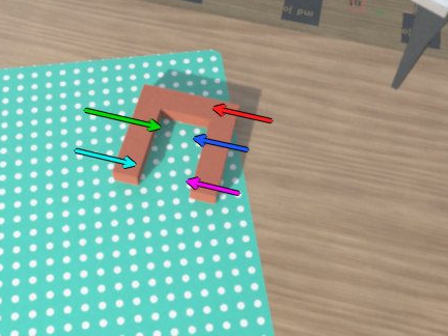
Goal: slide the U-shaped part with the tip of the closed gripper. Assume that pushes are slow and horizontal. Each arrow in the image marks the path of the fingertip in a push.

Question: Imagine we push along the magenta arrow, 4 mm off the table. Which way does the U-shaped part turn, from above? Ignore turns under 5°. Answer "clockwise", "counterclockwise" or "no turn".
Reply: clockwise
